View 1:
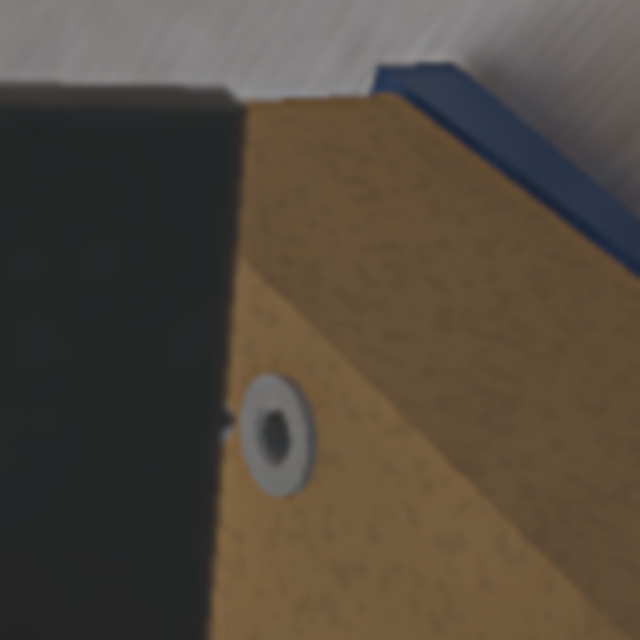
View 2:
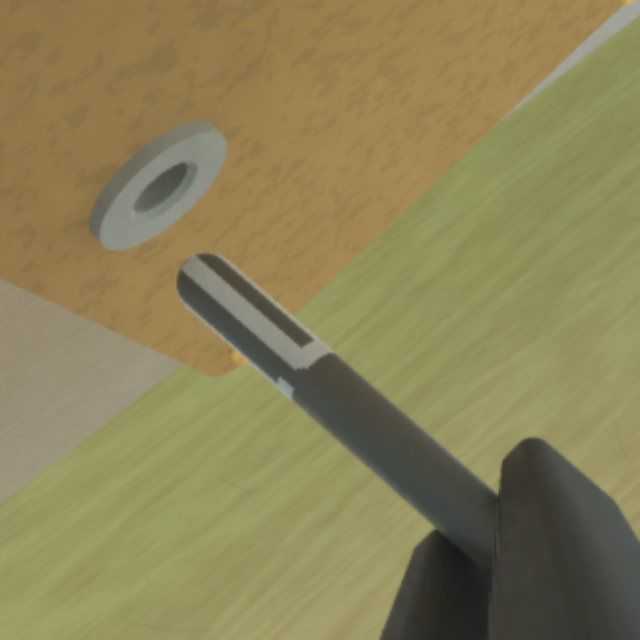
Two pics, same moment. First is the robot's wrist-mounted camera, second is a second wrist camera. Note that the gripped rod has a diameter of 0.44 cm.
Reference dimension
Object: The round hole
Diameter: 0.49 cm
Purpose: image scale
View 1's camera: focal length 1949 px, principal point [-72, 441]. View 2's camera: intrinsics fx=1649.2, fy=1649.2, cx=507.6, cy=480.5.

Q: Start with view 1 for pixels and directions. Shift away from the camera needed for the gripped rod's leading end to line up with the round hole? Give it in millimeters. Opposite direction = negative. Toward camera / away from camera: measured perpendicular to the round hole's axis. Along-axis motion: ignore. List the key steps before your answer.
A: View 1: tip at [230, 415], round hole at [272, 435]
View 2: tip at [186, 265], round hole at [164, 192]
Let g be the gap along the axis, d the offset away from view 1's camera, and s the offset downward in view 1
s ≈ -2.3 mm
In view 1 it looks 3.6 mm out along the axis: 0.85 g + 0.52 d = 3.6
In view 2 it looks -2.3 mm across the axis (right is positive): 0.65 d + 0.76 s = -2.3
Solving: g = 4.8 mm, d = -0.8 mm
=> +0.8
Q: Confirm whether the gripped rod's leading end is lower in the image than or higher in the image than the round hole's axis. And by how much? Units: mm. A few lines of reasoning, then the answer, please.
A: Tip at [230, 415], round hole at [272, 435]
Gap along the axis ≈ 4.8 mm
Pushed straight in, it lands at [274, 410]
Its miss has a component of 24.7 px up in the image
Scale that way ≈ 10.75 px/mm
Offset = 24.7 / 10.75 = 2.3 mm
=> 2.3 mm higher
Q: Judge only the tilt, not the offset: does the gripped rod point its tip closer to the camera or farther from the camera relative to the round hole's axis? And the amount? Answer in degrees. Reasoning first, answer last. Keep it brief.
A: If it were straight, the gripped rod would be seen about 59° from end-on
It's seen about 58° from end-on
Its rear end leans 59 - 58 = 1° closer to the camera, so its tip points farther from the camera
=> 1° farther
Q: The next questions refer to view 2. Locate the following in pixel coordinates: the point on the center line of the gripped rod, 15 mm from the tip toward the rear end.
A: [337, 398]
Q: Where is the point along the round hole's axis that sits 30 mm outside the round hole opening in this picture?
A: [451, 502]
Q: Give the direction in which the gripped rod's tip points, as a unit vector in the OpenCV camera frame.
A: [-0.73, -0.63, 0.24]
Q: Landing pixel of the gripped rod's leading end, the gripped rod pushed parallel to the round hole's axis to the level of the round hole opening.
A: [142, 217]
